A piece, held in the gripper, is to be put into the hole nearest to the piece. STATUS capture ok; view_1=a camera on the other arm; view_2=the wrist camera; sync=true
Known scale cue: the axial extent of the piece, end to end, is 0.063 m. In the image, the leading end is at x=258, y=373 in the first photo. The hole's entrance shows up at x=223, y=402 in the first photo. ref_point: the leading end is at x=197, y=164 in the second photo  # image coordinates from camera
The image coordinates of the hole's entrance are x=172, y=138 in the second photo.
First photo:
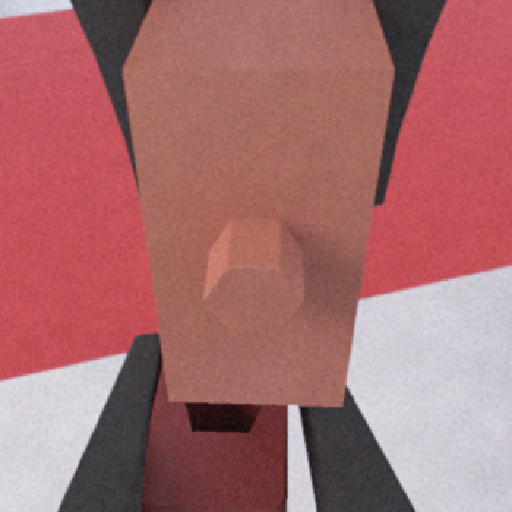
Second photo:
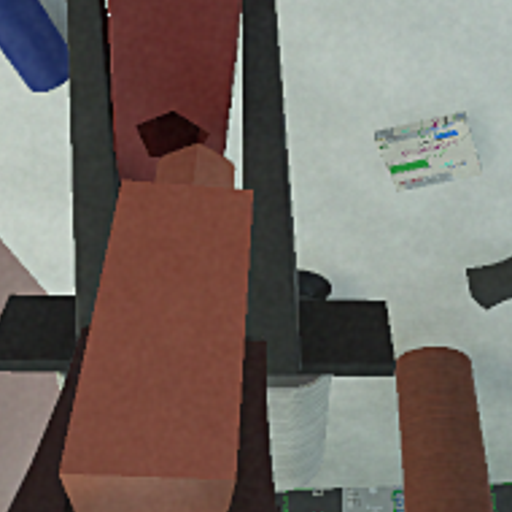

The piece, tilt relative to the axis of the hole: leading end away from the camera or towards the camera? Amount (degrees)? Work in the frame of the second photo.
towards, 4°
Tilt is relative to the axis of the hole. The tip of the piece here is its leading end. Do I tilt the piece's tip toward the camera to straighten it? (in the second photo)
No.
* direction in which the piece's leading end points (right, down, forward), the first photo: [0.02, 0.72, 0.69]
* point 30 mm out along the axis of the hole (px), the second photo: x=147, y=256
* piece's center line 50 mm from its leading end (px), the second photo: x=164, y=421
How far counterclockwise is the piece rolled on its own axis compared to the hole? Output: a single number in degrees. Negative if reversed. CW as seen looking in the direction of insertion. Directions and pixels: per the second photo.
1
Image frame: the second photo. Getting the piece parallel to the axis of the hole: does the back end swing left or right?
left
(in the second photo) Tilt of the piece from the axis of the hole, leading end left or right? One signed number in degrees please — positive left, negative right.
2
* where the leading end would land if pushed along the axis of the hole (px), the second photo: x=201, y=140
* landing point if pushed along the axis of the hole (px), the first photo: x=259, y=401
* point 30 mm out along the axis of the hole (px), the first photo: x=213, y=268
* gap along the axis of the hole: 7.2 mm
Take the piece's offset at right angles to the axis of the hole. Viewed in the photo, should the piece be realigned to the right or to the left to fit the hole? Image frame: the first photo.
Left
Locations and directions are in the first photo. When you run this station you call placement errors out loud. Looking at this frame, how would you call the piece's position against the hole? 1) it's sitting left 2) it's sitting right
2
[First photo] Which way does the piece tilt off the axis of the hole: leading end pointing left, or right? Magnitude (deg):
left, 1°
